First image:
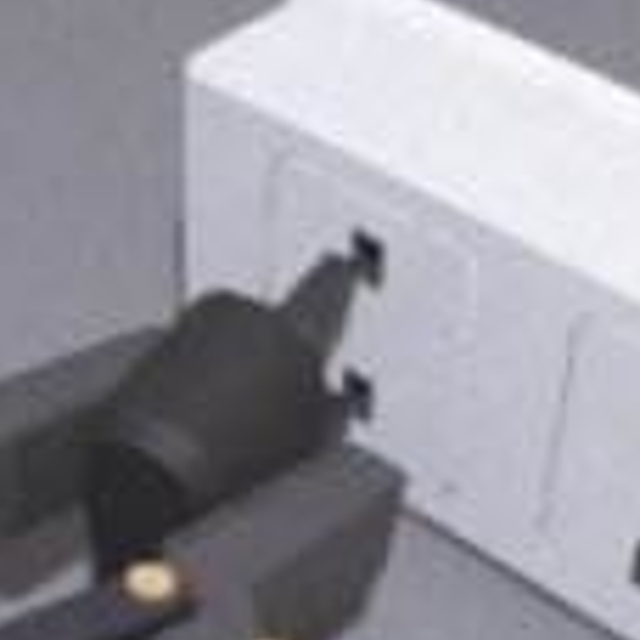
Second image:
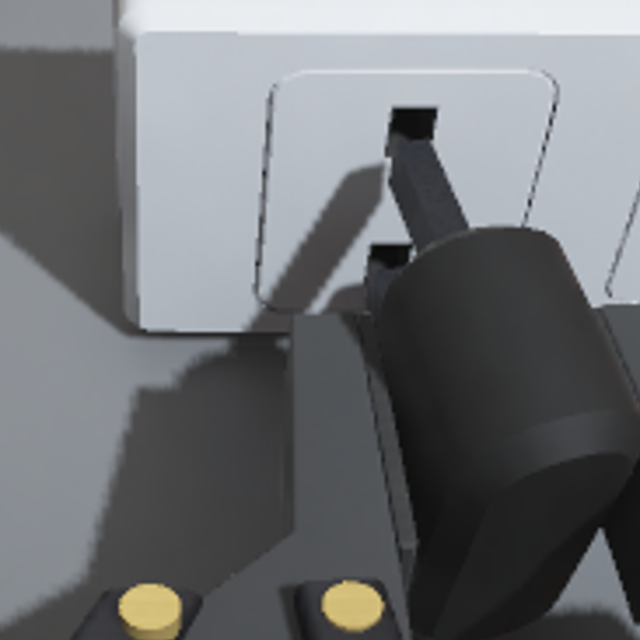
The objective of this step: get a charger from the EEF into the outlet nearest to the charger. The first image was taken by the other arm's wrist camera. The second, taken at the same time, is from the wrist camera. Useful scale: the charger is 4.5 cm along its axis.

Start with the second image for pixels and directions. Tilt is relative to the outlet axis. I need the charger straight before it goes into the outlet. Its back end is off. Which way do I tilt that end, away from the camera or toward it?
Toward the camera.
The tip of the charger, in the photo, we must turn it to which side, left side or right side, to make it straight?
right
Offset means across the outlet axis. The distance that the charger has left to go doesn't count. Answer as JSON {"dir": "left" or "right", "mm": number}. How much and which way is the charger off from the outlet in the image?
{"dir": "left", "mm": 1}
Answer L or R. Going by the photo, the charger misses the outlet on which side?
L
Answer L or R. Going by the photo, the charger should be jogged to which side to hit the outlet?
R
